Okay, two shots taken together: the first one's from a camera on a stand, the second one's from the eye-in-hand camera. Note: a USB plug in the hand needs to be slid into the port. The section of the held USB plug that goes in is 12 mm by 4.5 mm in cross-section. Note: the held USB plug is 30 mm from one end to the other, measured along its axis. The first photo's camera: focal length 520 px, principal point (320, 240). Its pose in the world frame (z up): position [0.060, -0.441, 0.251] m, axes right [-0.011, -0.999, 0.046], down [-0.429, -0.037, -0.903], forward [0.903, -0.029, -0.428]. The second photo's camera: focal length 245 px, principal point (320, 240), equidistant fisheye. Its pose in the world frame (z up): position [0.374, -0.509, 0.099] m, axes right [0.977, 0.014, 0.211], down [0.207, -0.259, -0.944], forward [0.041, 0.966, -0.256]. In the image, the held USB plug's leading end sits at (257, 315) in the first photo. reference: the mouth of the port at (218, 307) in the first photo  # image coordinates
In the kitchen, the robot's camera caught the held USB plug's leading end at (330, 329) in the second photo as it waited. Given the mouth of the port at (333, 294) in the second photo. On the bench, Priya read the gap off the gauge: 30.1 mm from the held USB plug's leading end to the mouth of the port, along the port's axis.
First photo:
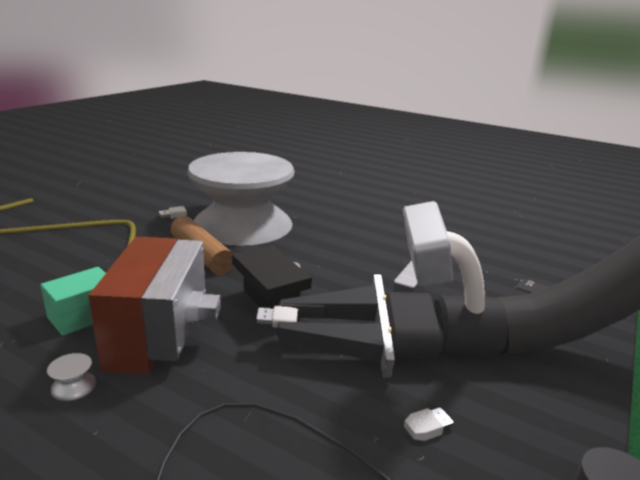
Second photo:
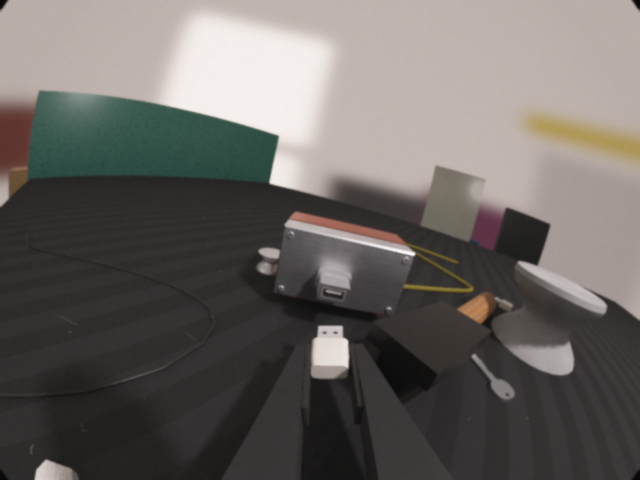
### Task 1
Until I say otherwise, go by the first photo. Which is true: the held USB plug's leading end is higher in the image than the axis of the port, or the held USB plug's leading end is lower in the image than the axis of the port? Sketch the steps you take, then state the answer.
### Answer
Tip at (257, 315), port at (218, 307)
Gap along the axis ≈ 30.1 mm
Pushed straight in, it lands at (218, 313)
Its miss has a component of 5.8 px toward the bottom of the picture
Scale that way ≈ 1.33 px/mm
Offset = 5.8 / 1.33 = 4.4 mm
Final answer: Lower
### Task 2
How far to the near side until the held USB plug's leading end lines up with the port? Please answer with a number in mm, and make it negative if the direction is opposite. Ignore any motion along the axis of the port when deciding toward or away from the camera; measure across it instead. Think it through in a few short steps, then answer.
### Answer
The first photo: tip at (257, 315), port at (218, 307)
The second photo: tip at (330, 329), port at (333, 294)
Let g be the gap along the axis, d the offset away from the first photo's camera, and s the offset downward in the first photo
s ≈ 4.4 mm
In the first photo it looks 30.0 mm out along the axis: 0.98 g + 0.18 d = 30.0
In the second photo it looks -1.7 mm across the axis (right is positive): 0.67 d - 0.74 s = -1.7
Solving: g = 30.2 mm, d = 2.3 mm
Final answer: 2.3
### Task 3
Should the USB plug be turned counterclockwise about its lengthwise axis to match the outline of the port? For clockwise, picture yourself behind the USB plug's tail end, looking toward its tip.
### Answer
No
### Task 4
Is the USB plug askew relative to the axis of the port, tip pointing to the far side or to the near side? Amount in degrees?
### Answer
Near side, 2°
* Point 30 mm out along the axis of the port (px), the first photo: (257, 309)
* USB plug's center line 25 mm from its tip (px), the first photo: (290, 318)
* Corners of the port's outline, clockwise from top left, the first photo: (219, 300), (219, 305), (216, 315), (216, 309)
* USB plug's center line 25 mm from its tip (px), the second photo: (329, 364)
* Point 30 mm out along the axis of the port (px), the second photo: (333, 321)
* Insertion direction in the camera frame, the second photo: [0.04, -0.25, 0.97]
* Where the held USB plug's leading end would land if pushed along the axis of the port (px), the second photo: (330, 300)
